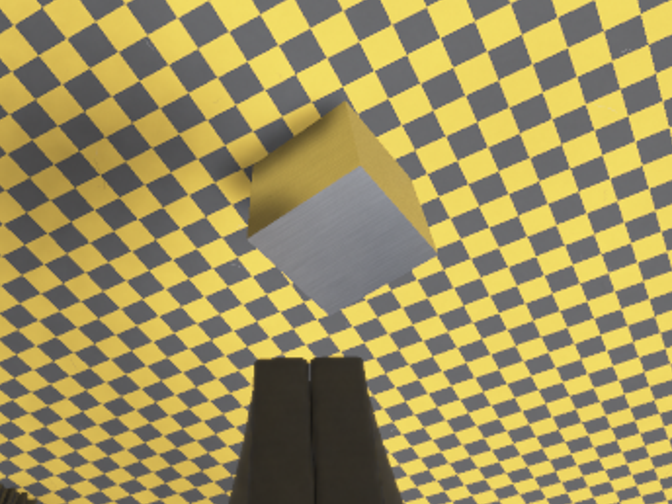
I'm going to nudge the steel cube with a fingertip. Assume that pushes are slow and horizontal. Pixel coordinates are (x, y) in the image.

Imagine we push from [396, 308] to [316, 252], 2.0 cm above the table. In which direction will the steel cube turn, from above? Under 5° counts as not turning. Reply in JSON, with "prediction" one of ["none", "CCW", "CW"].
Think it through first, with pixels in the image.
In the image, it goes mostly left.
The center of mass is at [337, 206]. Projected to the push's height, it's at [336, 199].
The push's line passes below the center of mass.
Pushing left, below the center of mass, turns it clockwise.
Answer: {"prediction": "CW"}
